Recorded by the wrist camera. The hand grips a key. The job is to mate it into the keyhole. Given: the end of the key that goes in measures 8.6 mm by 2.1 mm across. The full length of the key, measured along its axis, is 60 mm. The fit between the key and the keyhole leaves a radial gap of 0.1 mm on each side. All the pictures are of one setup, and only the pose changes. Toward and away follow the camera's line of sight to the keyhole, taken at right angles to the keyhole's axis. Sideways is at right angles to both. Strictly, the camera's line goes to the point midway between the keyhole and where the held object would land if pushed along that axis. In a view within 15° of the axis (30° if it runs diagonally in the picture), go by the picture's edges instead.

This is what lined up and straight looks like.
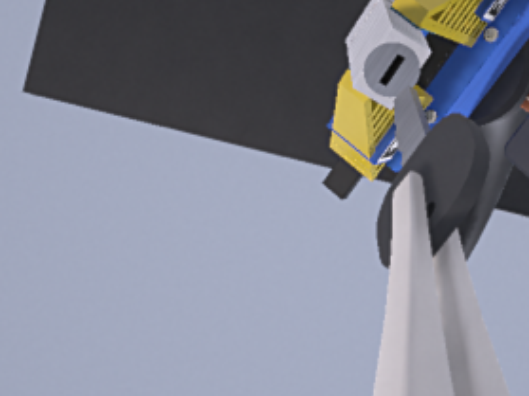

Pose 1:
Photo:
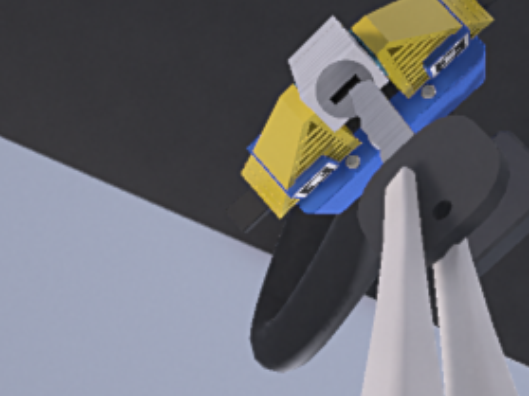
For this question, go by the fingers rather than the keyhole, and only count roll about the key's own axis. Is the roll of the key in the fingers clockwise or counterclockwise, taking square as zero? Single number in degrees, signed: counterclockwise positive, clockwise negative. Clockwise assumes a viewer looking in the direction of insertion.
-15
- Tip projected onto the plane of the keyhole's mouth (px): (348, 79)

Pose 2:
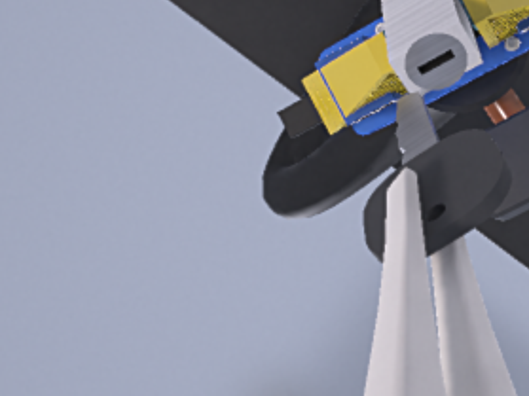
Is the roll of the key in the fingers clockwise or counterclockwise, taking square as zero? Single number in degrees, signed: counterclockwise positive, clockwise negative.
-22
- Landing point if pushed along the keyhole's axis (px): (402, 90)

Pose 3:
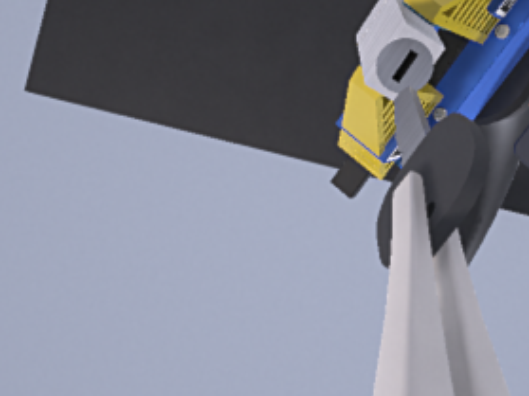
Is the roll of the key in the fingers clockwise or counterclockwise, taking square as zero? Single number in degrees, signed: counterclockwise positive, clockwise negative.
0
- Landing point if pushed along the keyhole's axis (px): (392, 73)

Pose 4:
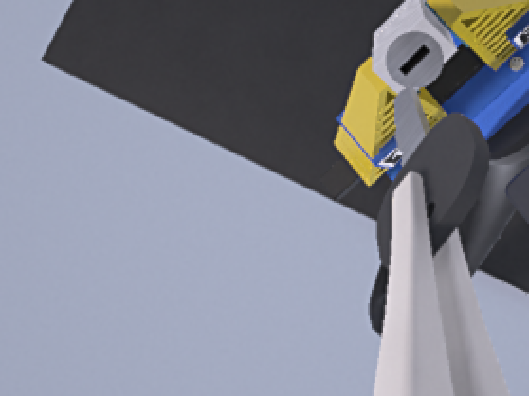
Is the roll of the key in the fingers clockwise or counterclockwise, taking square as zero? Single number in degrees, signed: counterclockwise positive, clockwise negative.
0
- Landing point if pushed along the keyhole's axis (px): (398, 77)

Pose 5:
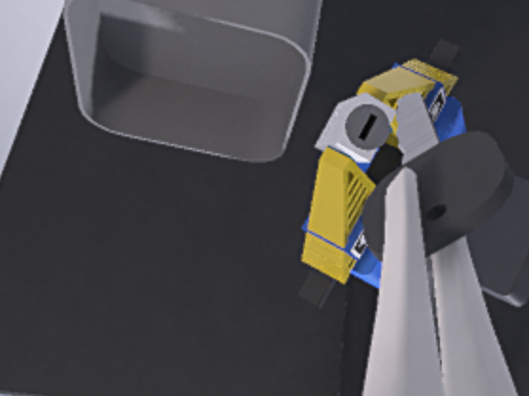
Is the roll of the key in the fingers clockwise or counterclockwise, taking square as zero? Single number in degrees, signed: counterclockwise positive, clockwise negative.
-24
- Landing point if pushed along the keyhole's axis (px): (347, 117)
